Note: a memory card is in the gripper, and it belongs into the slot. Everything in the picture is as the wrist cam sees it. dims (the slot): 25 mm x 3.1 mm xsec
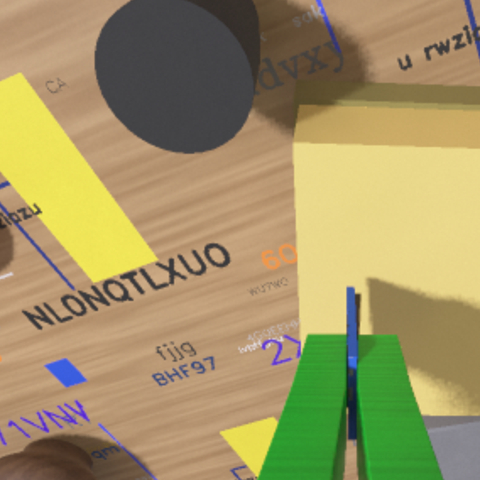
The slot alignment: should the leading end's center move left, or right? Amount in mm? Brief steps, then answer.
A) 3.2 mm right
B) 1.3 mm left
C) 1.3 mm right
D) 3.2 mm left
Leading end at (350, 325), slot at (354, 327)
Gap along the axis ≈ 10.1 mm
Pushed straight in, it lands at (350, 301)
Its miss has a component of 4.6 px left
Scale that way ≈ 3.51 px/mm
Offset = 4.6 / 3.51 = 1.3 mm
Answer: C
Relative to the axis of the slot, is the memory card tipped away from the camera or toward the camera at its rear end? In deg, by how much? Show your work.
If it were straight, the memory card would be seen about 41° from end-on
It's seen about 32° from end-on
Its rear end leans 41 - 32 = 9° toward the camera, so its leading end points away from the camera
Answer: Toward, 9°
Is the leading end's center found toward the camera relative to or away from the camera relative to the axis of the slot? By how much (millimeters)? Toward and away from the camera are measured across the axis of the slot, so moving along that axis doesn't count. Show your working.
Leading end at (350, 325), slot at (354, 327)
Gap along the axis ≈ 10.1 mm
Pushed straight in, it lands at (350, 301)
Its miss has a component of 25.2 px toward the camera
Scale that way ≈ 2.7 px/mm
Offset = 25.2 / 2.7 = 9.3 mm
Answer: Toward, 9.3 mm
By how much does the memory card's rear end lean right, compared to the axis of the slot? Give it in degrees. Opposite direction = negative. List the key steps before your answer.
Leading end at (350, 325)
30 mm back along its center line: (352, 395)
If it were straight, that would be at (349, 409)
The difference has a component of 3.0 px right
At about 4.34 px/mm, that's 3.0 / 4.34 = 0.7 mm
Its rear end leans asin(0.7 / 30) = 1° that way, so its leading end points left
Answer: +1
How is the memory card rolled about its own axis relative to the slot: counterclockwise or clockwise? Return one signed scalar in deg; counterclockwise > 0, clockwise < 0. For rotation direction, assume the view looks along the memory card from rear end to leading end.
+1
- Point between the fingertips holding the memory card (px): (352, 372)
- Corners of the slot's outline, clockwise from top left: (350, 292), (361, 293), (358, 358), (348, 358)
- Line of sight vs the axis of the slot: 41°
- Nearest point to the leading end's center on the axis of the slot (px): (354, 351)
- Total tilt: 9°
